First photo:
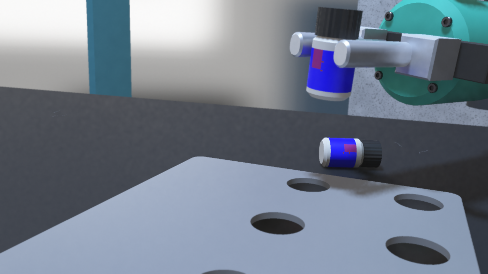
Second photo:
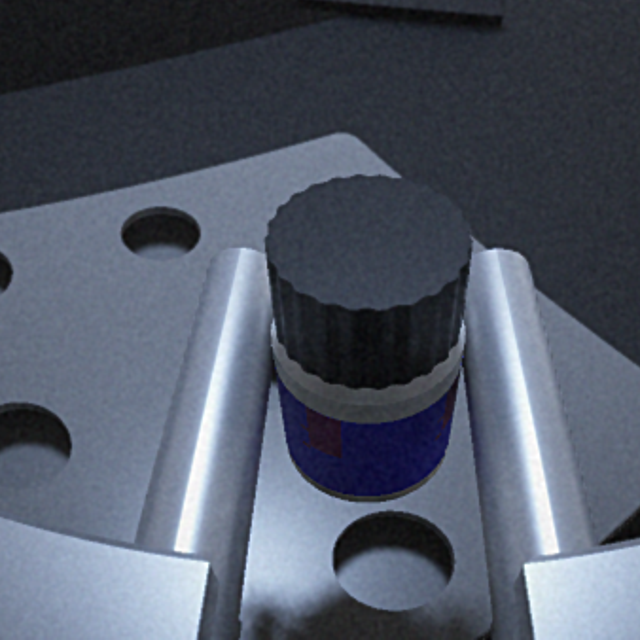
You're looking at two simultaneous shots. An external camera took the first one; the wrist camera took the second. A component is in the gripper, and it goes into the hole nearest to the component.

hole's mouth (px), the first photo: [308, 184]
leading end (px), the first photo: [327, 96]
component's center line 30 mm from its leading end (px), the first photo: [337, 30]
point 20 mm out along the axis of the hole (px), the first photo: [311, 145]
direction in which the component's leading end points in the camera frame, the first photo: [-0.08, 0.95, 0.30]
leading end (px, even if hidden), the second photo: [367, 444]
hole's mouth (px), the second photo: [393, 559]
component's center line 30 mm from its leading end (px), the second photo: [368, 300]
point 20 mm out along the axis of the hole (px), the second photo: [409, 519]
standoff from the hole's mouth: 4.54 cm
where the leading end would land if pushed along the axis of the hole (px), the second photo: [342, 556]
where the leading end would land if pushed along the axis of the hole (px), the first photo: [320, 190]
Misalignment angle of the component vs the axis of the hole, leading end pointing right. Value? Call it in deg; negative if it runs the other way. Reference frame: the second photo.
5
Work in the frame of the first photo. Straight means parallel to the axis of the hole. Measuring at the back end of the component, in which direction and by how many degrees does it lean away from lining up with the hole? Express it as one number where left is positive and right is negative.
-3°
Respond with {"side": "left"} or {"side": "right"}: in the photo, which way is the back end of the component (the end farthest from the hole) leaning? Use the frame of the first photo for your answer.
{"side": "right"}
